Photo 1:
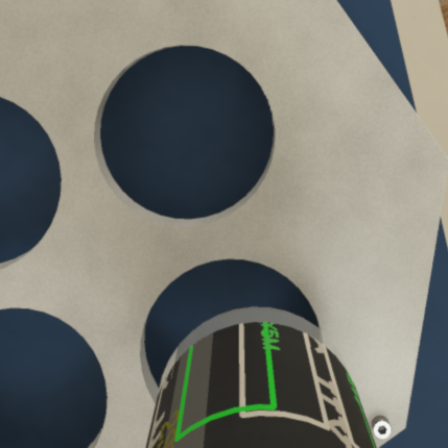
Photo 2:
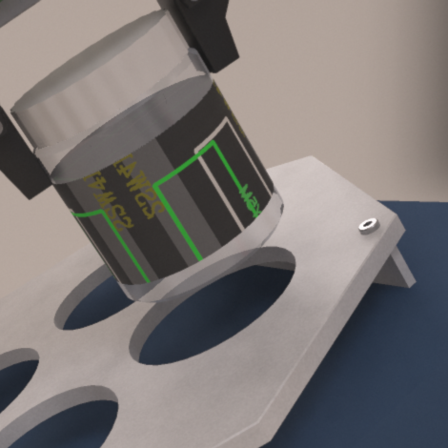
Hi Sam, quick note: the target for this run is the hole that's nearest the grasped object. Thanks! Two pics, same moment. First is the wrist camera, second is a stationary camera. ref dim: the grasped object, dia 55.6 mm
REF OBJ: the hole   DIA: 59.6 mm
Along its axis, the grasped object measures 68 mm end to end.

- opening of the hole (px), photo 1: (231, 351)
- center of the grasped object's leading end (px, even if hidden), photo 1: (256, 400)
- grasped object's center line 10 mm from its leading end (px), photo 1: (258, 433)
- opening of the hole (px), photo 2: (209, 303)
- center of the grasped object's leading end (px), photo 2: (204, 250)
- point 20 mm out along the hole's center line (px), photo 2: (177, 252)
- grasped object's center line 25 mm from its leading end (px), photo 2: (163, 183)
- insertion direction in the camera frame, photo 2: [0.54, 0.79, 0.29]
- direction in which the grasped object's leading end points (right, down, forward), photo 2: [0.53, 0.79, 0.31]
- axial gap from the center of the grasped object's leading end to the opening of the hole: 16.2 mm
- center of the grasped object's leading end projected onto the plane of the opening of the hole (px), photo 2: (230, 291)
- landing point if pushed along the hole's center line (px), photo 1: (254, 357)

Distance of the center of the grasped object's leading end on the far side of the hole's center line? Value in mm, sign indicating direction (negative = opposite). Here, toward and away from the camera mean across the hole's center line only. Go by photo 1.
2.1

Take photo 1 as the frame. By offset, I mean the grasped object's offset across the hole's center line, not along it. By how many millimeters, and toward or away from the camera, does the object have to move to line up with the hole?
2.1 mm toward the camera.

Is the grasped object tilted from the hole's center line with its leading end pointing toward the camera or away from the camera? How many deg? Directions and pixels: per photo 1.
1.1° toward

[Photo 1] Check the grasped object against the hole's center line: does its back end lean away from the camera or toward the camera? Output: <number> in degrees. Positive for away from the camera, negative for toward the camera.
1.1

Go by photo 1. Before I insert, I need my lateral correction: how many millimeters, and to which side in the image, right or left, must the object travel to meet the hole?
7.3 mm, left

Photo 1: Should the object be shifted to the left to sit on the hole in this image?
Yes

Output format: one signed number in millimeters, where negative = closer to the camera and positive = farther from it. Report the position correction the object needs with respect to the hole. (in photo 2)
0.9

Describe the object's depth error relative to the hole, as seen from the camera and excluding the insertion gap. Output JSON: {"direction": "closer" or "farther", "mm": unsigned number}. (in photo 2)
{"direction": "closer", "mm": 0.9}
